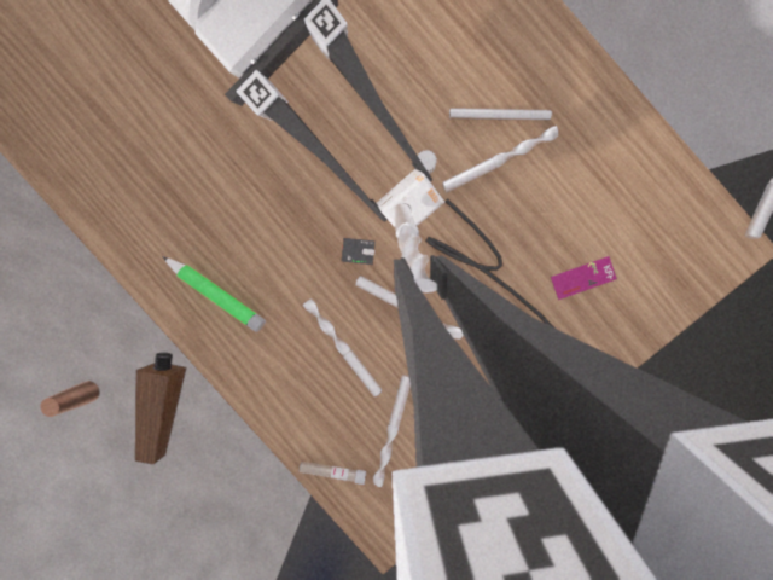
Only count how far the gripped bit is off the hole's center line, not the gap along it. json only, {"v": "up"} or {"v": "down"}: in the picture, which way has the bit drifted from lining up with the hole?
{"v": "up"}

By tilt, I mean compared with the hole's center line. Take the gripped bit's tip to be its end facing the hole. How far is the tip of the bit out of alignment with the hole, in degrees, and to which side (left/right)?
6 degrees, right

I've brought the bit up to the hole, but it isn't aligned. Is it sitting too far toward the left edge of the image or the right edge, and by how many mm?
The left edge, 3 mm

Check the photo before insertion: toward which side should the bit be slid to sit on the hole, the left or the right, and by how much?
The right, 3 mm

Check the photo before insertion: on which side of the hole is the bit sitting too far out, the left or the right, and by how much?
The left, 3 mm
